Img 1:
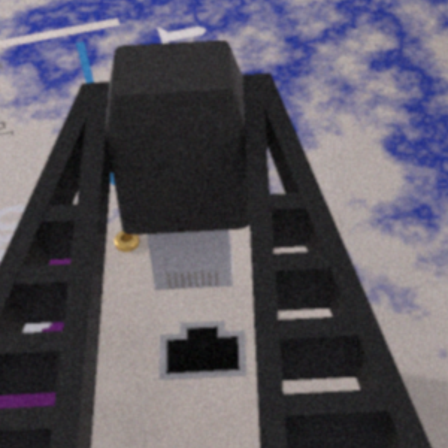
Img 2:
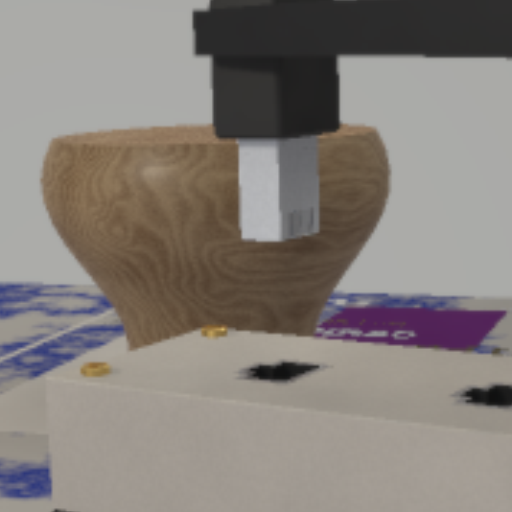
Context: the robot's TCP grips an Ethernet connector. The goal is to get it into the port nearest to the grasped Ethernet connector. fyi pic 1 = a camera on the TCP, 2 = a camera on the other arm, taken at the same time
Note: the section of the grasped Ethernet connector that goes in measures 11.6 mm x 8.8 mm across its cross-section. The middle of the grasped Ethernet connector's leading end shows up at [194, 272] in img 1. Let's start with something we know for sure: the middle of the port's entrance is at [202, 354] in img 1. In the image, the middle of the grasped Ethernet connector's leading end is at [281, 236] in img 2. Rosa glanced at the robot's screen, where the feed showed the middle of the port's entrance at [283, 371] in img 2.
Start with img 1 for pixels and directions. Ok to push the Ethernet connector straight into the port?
Yes. It's lined up and straight, so guide it straight in.
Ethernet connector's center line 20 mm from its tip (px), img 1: [183, 178]
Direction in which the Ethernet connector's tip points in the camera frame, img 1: [0.04, 0.74, 0.67]
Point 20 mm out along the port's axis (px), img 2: [280, 240]
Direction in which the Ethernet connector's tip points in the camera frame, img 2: [0.04, 0.98, 0.20]
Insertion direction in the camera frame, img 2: [0.04, 0.98, 0.20]
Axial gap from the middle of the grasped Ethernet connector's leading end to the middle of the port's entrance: 20.5 mm
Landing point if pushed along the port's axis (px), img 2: [284, 371]
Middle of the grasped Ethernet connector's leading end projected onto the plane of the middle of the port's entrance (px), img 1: [203, 355]
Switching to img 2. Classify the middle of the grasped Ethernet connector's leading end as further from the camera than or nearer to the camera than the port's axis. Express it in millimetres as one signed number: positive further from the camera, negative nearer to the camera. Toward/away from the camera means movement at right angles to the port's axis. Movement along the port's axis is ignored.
0.0
